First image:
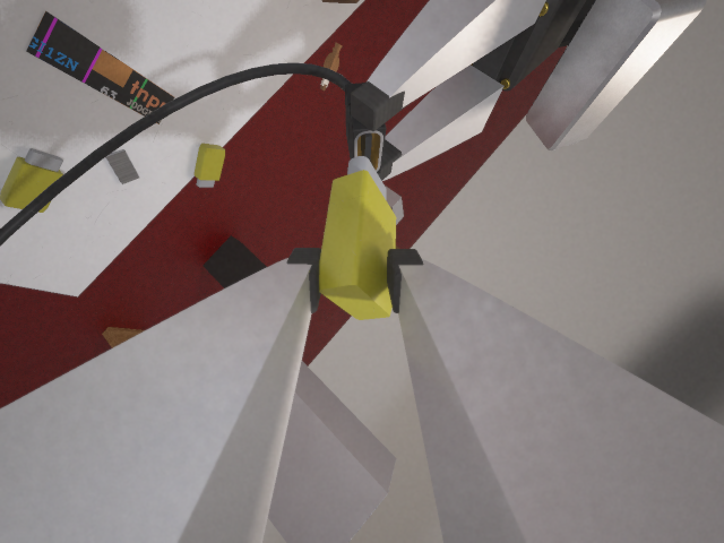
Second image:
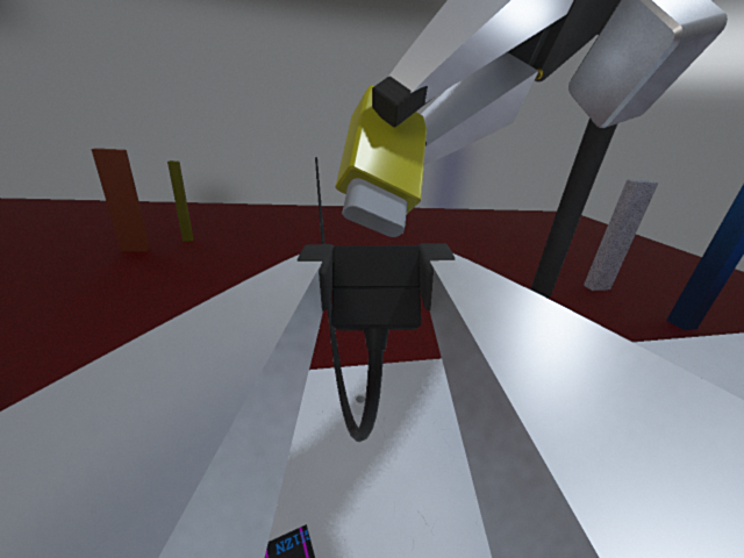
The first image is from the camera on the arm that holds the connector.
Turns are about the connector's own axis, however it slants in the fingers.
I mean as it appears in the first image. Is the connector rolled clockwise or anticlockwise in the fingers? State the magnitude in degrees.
Anticlockwise, 28°
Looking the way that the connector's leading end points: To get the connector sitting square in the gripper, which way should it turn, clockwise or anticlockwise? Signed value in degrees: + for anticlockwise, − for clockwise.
-28
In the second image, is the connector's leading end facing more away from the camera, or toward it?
Toward
